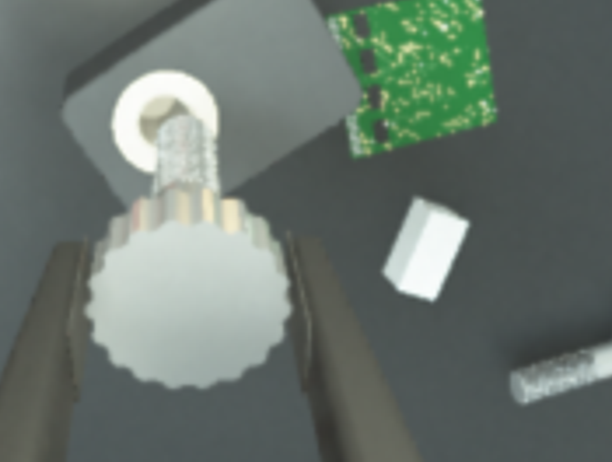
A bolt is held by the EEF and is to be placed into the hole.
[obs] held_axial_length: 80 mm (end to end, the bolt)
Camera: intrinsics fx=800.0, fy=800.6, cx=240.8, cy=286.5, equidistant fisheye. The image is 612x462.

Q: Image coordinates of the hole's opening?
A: [166, 123]
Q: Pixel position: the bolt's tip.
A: [185, 139]
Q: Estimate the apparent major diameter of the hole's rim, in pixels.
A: 55 px
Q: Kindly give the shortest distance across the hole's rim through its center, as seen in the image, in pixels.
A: 53 px
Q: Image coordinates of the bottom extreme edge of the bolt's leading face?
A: [185, 163]
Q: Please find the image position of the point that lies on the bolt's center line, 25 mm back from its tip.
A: [185, 179]
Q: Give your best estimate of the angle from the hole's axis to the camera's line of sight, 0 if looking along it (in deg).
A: 14 degrees
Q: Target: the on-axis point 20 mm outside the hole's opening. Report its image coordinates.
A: [174, 139]
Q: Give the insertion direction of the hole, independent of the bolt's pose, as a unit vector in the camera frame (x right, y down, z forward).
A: [-0.20, -0.40, 0.89]
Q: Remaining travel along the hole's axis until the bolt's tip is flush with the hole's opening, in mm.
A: Can't tell exactly from nearly end-on: probably 18 to 43 mm. A side view would help.
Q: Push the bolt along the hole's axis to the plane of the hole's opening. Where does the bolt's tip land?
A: [175, 122]
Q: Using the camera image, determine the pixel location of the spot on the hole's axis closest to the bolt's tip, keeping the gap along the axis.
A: [175, 140]
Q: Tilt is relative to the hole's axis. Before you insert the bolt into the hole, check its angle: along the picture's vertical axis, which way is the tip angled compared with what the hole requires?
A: Up
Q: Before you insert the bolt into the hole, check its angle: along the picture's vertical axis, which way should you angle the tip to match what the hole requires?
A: Down
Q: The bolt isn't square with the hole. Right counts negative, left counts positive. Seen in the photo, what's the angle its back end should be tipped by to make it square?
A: -7°
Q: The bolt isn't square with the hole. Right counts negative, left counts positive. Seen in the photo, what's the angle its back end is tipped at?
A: 7°
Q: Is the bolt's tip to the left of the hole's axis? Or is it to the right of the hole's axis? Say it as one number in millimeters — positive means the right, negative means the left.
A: +2.8
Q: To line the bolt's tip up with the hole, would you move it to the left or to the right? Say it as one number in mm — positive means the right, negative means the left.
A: -2.8
